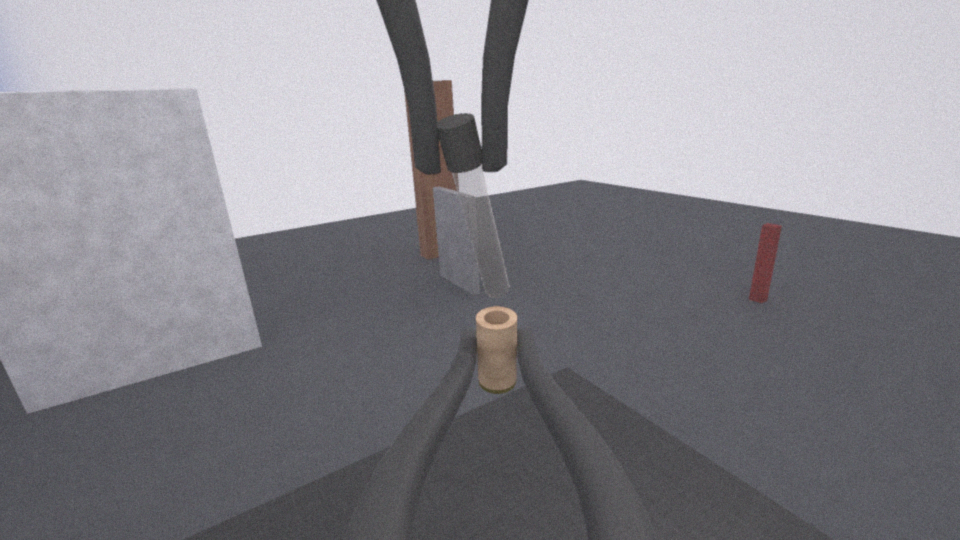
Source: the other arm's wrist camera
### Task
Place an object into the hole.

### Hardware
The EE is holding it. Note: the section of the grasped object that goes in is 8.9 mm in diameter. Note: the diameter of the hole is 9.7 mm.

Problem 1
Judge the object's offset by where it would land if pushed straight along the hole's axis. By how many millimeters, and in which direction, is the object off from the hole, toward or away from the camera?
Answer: 2.1 mm toward the camera
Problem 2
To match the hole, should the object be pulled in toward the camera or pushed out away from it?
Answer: Pushed out
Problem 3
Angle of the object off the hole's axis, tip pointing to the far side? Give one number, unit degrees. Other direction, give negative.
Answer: 11
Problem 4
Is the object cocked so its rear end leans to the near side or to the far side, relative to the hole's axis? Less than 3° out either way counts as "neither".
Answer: Near side
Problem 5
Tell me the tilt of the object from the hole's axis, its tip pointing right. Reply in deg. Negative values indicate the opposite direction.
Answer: 10
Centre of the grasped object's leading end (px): (497, 290)
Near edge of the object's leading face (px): (498, 297)
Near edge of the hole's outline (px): (496, 324)
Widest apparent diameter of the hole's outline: 26 px
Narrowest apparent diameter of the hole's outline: 14 px
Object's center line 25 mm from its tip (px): (483, 232)
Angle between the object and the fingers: 12°
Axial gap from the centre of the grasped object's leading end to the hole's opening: 12.9 mm
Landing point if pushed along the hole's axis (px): (497, 320)
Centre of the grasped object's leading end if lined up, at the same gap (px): (496, 287)
